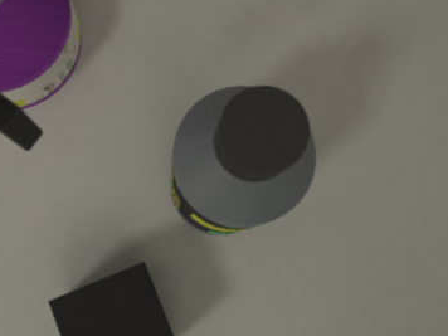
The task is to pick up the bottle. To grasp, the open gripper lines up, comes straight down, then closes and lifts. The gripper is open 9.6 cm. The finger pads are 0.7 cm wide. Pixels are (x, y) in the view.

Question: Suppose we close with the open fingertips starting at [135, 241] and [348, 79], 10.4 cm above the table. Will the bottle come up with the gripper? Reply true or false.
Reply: true
